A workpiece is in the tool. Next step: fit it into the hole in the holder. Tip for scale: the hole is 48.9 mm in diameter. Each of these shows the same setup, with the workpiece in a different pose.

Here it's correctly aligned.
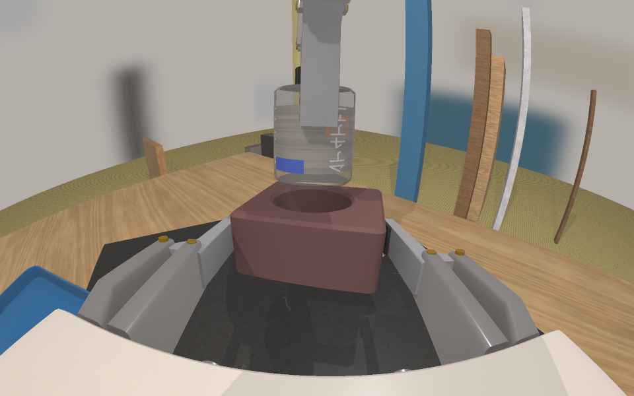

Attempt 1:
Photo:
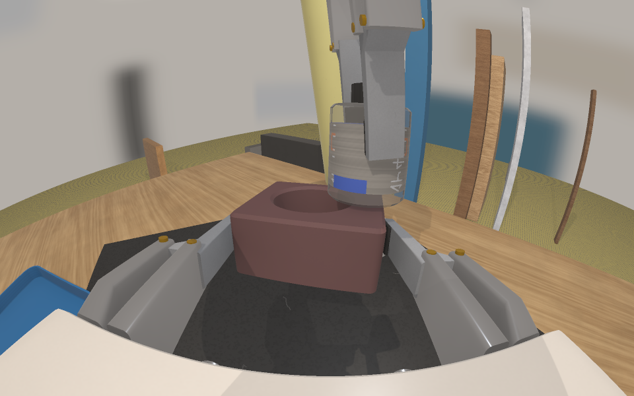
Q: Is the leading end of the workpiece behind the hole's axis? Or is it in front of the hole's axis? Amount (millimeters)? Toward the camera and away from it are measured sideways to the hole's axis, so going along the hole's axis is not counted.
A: In front, 0.4 mm

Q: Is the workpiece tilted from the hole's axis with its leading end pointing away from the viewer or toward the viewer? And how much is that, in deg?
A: 0°

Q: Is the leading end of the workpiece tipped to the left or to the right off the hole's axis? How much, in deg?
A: 0°
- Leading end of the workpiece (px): x=365, y=195
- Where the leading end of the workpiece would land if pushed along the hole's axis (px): x=365, y=200

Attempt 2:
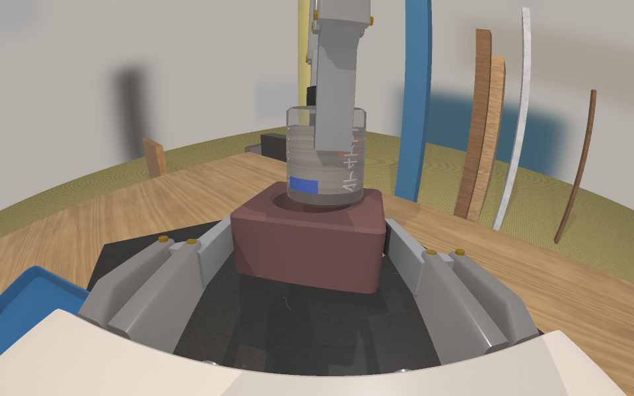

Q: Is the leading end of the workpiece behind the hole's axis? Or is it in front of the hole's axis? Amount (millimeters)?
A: Behind, 1.2 mm

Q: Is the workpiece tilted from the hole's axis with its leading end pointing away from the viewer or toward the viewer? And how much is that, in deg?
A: Toward, 1°

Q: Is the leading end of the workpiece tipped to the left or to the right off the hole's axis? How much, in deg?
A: Right, 1°
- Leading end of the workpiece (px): x=324, y=196
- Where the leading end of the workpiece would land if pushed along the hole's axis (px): x=324, y=197

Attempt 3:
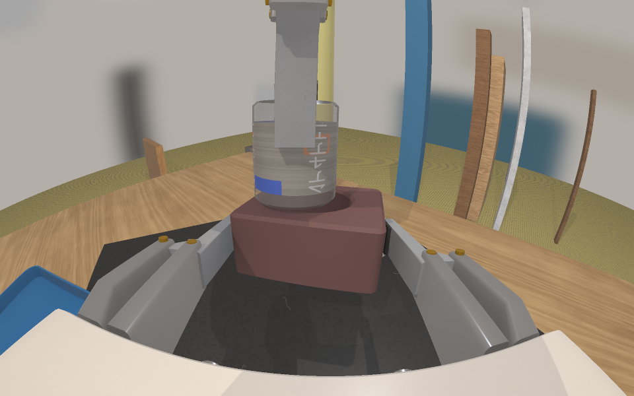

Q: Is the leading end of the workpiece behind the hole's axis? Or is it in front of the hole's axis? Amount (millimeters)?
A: In front, 8.3 mm

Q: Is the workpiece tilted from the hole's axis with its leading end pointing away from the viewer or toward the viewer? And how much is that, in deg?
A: Away, 1°

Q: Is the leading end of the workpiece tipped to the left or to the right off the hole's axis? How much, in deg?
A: 0°
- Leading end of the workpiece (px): x=294, y=196
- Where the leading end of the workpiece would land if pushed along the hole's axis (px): x=294, y=201

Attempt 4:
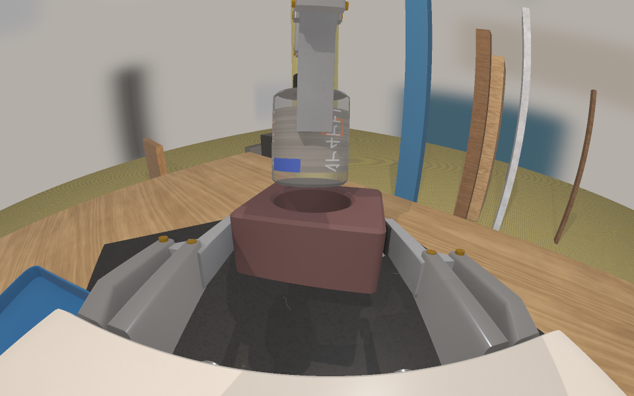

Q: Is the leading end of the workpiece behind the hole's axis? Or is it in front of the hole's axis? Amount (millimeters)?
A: Behind, 2.6 mm

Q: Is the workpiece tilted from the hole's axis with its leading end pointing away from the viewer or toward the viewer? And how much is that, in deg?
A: Toward, 6°

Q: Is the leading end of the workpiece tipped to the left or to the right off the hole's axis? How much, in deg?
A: 0°
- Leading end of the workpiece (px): x=309, y=182
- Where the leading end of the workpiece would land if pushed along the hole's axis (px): x=309, y=196

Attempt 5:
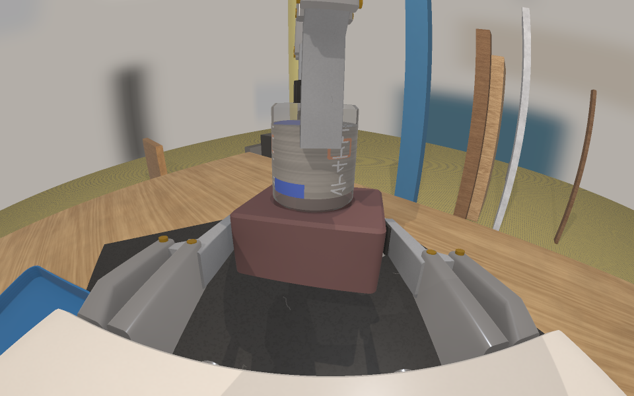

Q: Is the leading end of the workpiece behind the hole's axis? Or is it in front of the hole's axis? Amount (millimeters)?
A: In front, 7.1 mm

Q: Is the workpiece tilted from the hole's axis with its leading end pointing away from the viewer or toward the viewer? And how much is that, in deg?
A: Away, 4°

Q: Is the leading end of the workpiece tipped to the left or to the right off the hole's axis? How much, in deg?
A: 0°
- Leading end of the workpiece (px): x=312, y=196
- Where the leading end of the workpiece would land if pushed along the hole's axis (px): x=312, y=201

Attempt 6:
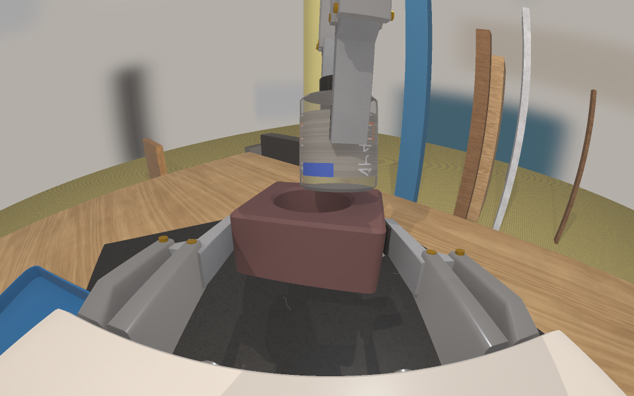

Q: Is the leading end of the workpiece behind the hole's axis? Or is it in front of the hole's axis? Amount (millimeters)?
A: In front, 0.8 mm

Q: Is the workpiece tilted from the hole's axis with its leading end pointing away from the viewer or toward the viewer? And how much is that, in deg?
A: Toward, 8°

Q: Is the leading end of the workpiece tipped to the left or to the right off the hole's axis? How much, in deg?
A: Right, 2°
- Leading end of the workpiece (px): x=338, y=187
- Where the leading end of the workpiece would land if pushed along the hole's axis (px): x=337, y=198

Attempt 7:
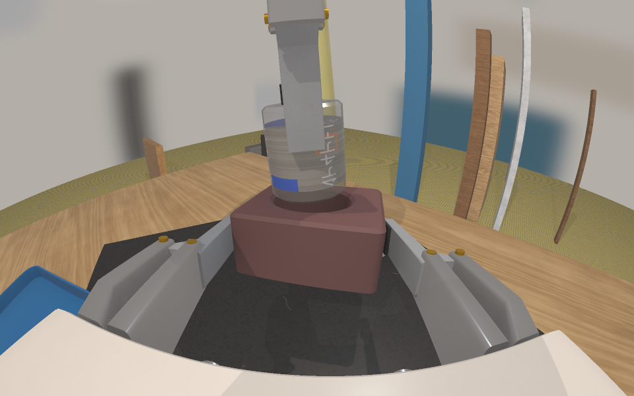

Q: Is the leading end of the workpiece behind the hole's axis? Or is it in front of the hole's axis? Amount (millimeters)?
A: Behind, 6.3 mm

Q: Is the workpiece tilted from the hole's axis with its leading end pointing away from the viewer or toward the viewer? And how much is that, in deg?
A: Away, 8°

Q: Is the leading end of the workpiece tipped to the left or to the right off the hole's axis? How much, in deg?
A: Right, 6°
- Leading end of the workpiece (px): x=309, y=188
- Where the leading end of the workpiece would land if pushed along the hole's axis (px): x=309, y=194
